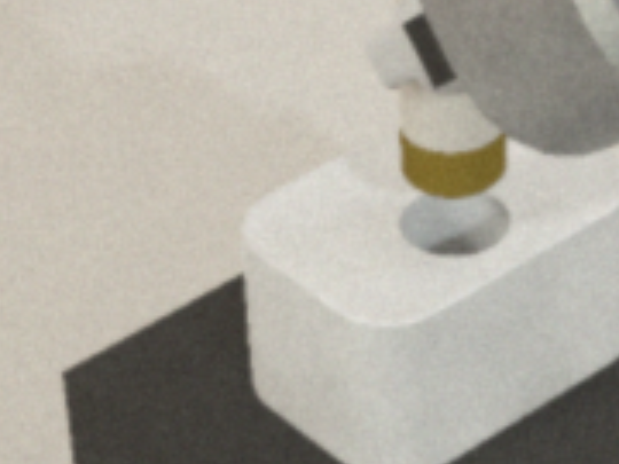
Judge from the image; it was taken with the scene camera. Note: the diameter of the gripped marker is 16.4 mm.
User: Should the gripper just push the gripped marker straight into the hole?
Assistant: Yes. It's lined up and straight, so guide it straight in.
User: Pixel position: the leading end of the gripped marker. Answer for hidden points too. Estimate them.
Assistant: [454, 170]
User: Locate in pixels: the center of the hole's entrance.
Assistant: [455, 221]
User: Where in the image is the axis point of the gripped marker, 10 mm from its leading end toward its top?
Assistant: [452, 118]
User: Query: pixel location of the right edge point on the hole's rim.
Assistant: [511, 220]
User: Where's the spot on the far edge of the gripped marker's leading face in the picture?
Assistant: [453, 142]
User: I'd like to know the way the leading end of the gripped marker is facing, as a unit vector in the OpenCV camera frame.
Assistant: [0.00, 0.79, 0.61]
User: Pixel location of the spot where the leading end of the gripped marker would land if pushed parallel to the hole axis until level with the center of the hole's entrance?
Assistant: [455, 220]
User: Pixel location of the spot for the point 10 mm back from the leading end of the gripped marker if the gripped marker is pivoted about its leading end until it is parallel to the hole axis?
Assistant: [452, 118]
